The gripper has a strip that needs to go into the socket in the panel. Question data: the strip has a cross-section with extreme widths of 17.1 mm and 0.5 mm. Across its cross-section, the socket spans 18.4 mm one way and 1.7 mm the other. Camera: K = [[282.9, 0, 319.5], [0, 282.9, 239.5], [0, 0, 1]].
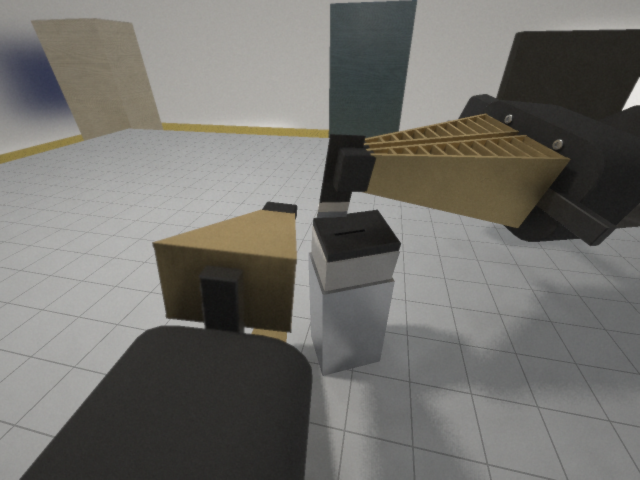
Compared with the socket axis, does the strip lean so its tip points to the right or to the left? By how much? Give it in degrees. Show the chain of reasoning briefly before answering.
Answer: Tip at (331, 217)
30 mm back along its center line: (341, 168)
If it were straight, that would be at (335, 167)
The difference has a component of 5.9 px to the right
At about 2.06 px/mm, that's 5.9 / 2.06 = 2.9 mm
Its back end leans asin(2.9 / 30) = 6° that way, so its tip points to the left
=> Left, 6°
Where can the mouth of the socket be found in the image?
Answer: (350, 232)
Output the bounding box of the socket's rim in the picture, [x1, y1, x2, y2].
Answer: [334, 229, 365, 235]
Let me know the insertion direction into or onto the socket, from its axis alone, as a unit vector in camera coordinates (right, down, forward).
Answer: [-0.04, 0.74, 0.67]
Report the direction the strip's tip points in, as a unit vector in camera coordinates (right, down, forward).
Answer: [-0.13, 0.74, 0.65]
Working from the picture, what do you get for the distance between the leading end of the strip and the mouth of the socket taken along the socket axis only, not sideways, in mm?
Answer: 9.0 mm
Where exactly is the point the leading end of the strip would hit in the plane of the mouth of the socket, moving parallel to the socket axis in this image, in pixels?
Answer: (330, 229)
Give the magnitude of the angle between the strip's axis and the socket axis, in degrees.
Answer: 6°
